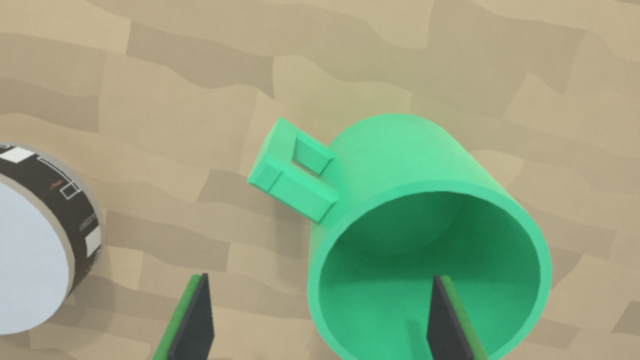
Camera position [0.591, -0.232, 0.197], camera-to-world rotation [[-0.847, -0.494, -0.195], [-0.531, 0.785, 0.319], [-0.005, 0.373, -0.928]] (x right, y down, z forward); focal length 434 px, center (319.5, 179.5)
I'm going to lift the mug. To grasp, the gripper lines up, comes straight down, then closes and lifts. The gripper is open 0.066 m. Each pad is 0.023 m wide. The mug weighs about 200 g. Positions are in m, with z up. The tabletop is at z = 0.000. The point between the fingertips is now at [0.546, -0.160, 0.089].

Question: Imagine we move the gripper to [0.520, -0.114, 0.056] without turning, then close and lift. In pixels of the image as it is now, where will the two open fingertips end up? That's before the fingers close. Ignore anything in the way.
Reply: [237, 356] and [394, 357]

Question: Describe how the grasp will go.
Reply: The fingers miss it, and close on air.

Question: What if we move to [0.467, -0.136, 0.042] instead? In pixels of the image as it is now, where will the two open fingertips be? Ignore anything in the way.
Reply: [368, 351] and [512, 352]
